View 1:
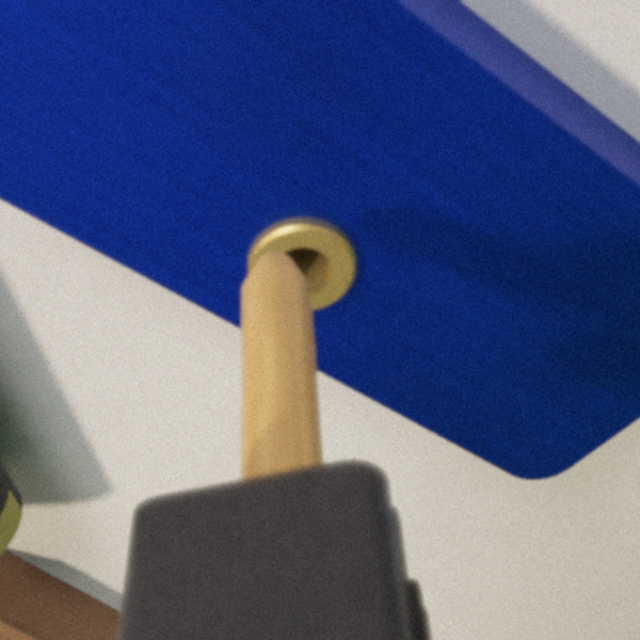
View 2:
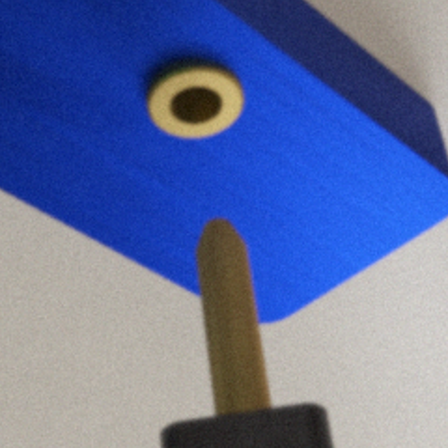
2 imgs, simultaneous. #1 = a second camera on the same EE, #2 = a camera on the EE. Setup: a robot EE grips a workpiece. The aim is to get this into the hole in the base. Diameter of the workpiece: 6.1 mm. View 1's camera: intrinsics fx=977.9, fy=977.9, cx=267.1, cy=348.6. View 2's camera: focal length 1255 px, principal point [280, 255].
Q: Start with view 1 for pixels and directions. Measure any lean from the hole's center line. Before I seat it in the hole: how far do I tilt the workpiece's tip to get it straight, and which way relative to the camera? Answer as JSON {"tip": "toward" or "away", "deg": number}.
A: {"tip": "away", "deg": 2}
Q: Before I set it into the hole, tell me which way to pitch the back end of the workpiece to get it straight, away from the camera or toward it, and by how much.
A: Toward the camera by 2°
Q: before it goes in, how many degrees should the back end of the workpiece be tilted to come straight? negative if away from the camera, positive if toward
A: +2°
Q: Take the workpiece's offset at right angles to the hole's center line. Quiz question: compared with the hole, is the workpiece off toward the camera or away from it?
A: Toward it
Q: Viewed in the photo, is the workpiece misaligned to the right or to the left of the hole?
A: Left
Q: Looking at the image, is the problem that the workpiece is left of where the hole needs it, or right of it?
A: It's left of it.
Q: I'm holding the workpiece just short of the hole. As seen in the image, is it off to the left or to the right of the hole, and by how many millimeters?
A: To the left, 2.6 mm
